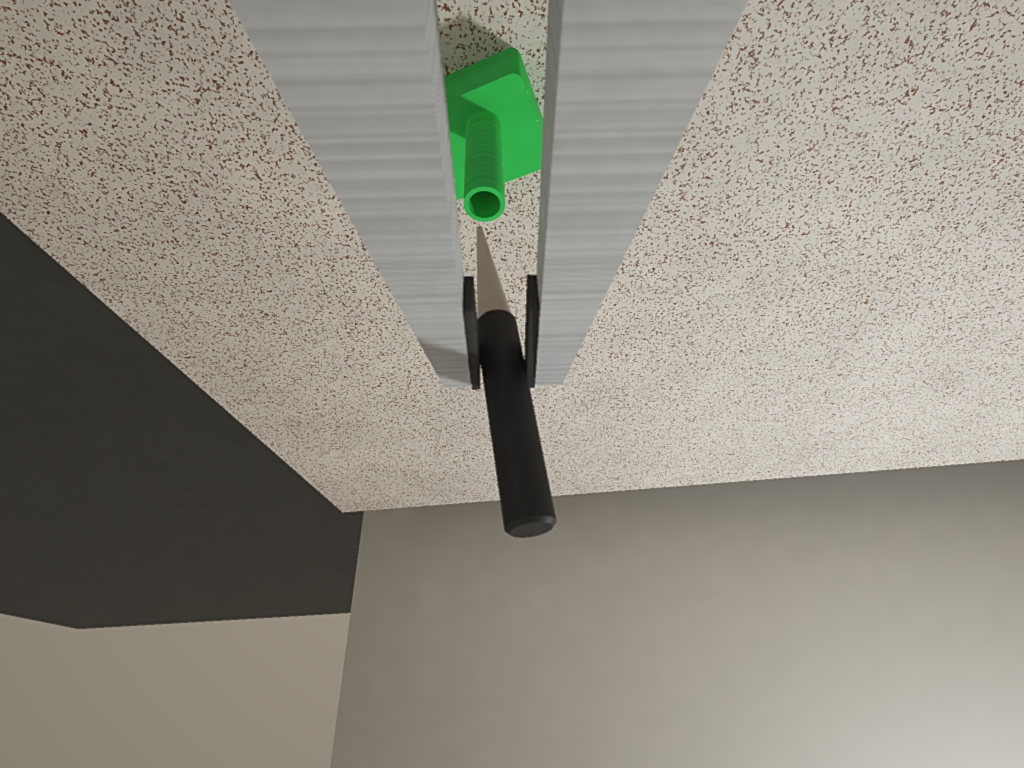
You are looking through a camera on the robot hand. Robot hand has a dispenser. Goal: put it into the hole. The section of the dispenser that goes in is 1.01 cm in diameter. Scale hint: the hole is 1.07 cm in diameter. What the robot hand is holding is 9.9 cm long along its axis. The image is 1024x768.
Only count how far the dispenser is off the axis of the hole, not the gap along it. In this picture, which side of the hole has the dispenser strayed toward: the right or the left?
It has strayed toward the left.
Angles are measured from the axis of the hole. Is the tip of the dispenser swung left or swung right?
It's swung left.
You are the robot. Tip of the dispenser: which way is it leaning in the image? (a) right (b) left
b
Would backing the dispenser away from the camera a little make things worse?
Yes
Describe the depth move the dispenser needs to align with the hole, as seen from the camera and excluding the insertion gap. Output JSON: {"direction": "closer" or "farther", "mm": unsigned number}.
{"direction": "closer", "mm": 1.7}
